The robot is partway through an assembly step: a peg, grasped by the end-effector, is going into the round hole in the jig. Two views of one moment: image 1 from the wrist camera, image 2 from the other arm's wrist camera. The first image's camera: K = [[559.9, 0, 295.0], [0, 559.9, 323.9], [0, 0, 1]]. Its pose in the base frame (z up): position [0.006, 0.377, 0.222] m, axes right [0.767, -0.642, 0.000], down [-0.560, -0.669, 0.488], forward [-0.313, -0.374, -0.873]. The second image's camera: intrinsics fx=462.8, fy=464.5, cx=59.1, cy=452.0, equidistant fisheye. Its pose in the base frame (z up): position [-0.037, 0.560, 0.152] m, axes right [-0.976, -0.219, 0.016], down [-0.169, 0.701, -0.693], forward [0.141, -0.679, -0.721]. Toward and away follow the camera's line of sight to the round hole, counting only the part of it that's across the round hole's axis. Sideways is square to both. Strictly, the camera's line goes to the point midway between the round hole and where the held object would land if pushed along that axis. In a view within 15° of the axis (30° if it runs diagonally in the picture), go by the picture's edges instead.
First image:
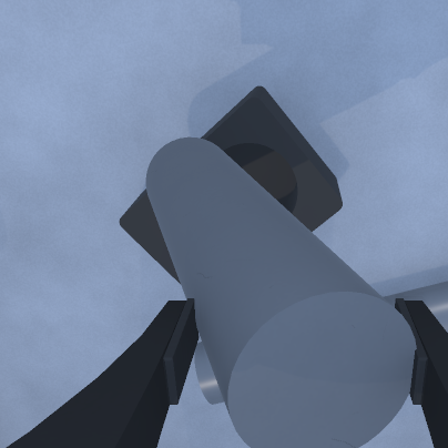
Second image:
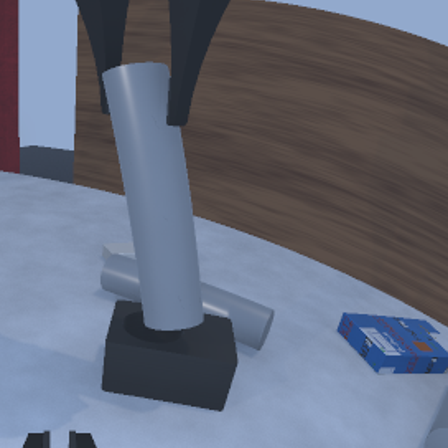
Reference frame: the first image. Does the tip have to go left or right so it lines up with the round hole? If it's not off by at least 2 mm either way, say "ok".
Right
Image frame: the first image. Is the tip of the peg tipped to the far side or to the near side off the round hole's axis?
Far side
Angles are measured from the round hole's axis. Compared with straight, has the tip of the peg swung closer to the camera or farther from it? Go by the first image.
farther
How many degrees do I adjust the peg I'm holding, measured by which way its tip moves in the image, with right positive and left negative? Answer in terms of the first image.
16°
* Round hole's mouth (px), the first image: (250, 191)
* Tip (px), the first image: (192, 183)
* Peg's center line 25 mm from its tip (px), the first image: (206, 204)
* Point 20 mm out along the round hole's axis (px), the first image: (246, 209)
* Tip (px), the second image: (174, 320)
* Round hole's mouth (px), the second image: (153, 326)
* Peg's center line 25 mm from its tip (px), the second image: (168, 269)
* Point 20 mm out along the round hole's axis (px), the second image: (158, 292)
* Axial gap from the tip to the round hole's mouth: 14.1 mm
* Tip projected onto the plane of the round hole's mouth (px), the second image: (169, 345)
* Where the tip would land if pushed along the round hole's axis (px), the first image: (198, 172)
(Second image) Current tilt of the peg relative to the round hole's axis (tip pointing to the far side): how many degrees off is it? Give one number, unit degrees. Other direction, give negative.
-11
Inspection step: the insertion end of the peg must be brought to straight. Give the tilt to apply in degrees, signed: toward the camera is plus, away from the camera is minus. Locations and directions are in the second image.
-11°
